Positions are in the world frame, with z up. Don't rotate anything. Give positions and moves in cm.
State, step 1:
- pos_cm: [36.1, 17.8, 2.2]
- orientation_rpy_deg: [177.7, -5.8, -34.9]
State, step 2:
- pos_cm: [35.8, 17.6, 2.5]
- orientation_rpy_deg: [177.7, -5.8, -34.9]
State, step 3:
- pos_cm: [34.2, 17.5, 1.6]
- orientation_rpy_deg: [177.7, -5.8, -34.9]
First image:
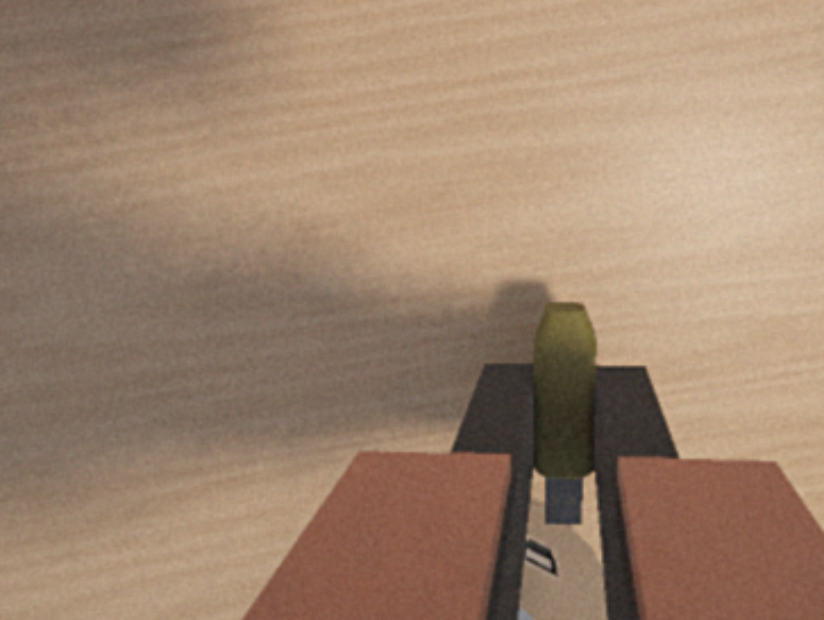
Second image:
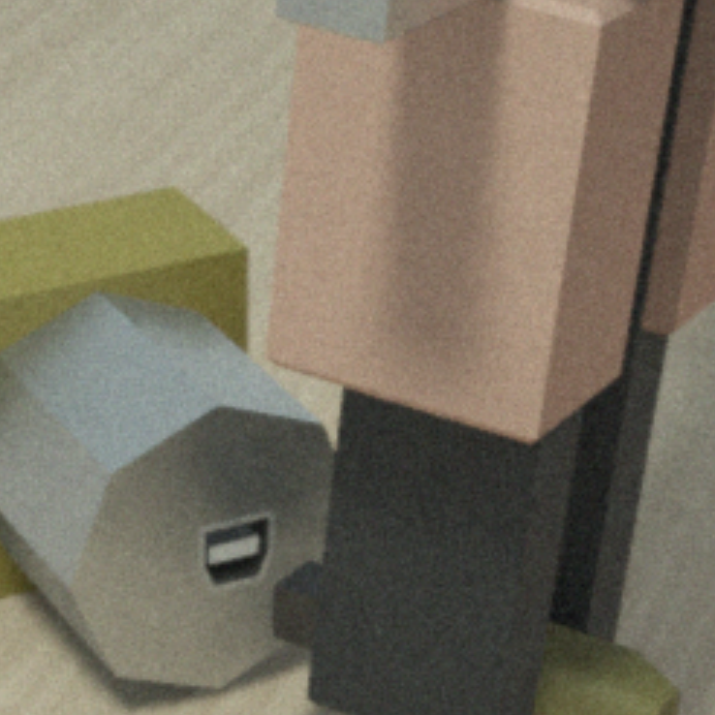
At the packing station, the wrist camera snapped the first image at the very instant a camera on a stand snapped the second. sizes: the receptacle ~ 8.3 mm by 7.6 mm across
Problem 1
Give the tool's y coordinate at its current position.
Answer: 17.5 cm

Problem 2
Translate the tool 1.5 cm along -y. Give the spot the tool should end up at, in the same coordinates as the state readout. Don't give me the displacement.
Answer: [34.2, 16.0, 1.6]

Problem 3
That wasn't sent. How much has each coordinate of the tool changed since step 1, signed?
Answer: [-1.9, -0.3, -0.6]
